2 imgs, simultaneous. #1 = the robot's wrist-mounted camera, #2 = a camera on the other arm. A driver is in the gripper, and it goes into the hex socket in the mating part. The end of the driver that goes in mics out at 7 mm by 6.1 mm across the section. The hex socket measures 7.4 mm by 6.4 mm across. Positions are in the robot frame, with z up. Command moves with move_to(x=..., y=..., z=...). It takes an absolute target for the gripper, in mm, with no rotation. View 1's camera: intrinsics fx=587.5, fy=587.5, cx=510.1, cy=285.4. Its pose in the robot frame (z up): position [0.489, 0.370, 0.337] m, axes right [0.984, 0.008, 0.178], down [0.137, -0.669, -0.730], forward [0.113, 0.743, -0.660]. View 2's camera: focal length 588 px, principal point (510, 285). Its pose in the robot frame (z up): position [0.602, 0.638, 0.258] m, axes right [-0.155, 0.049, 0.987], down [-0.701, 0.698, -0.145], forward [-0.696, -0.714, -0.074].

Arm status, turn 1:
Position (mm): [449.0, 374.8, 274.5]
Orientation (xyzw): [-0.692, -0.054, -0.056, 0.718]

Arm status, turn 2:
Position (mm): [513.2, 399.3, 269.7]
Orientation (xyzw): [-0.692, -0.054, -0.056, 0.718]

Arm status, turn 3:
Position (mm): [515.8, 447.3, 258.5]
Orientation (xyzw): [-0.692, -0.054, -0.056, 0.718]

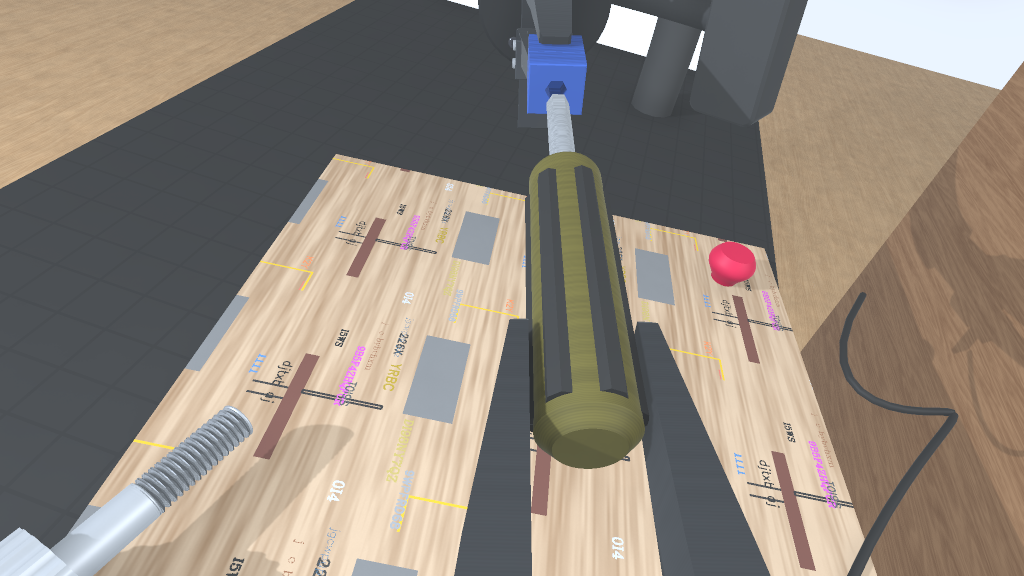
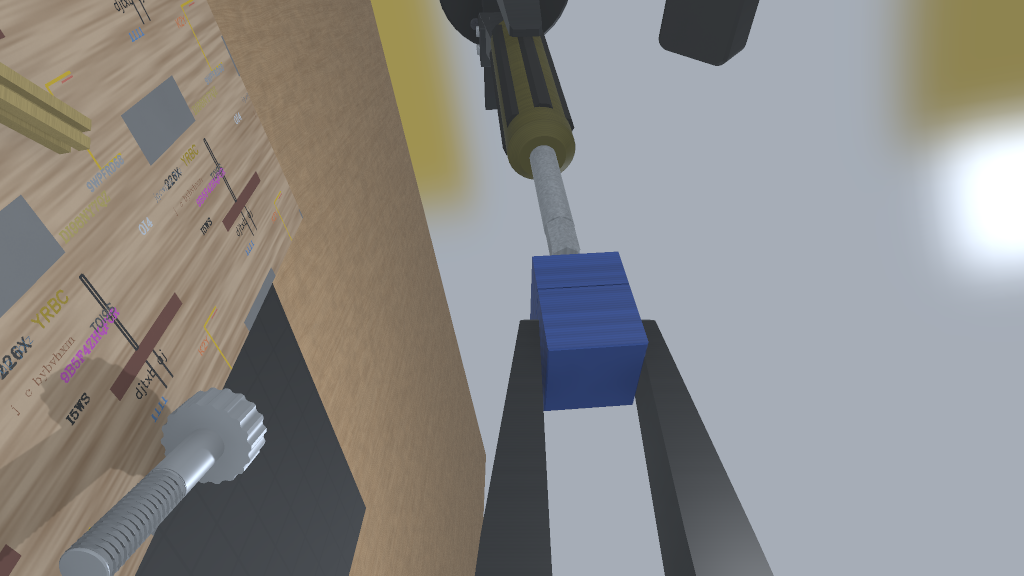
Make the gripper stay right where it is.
move_to(x=515.8, y=447.3, z=258.5)
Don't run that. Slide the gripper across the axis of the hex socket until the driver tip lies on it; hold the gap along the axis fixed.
move_to(x=515.8, y=447.3, z=258.3)
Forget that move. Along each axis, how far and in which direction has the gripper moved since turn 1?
[66.8, 72.5, -16.0]
